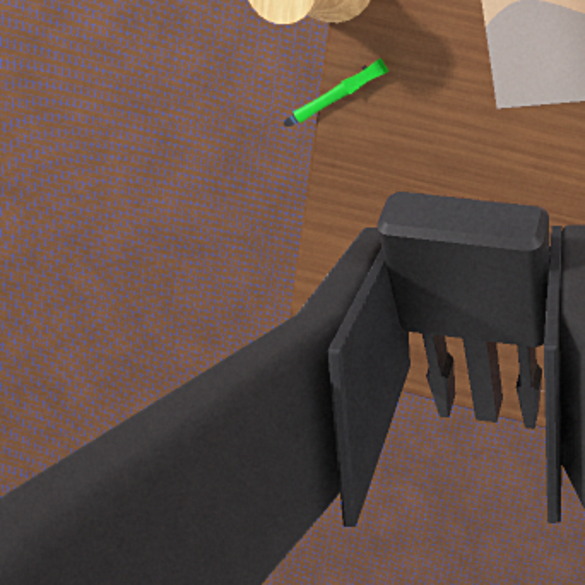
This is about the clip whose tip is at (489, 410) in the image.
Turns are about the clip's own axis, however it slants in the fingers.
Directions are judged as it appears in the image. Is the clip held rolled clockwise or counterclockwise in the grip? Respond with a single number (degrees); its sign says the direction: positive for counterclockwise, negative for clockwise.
-9

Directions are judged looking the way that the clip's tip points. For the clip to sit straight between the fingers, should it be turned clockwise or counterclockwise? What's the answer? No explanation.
Counterclockwise

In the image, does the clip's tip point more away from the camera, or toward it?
Away

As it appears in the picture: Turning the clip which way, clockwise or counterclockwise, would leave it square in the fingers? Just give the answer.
Counterclockwise

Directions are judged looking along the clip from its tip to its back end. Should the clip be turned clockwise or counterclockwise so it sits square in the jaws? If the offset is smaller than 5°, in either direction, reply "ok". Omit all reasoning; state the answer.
Clockwise
